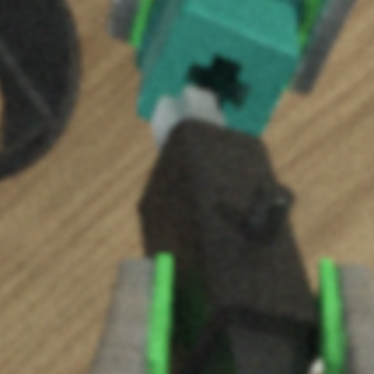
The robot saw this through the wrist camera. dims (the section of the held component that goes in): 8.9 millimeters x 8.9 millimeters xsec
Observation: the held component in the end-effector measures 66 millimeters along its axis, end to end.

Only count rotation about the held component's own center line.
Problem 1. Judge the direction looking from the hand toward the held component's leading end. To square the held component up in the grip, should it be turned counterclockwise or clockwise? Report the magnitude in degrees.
22° counterclockwise
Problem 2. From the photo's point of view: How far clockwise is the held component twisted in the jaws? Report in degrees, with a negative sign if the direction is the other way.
+22
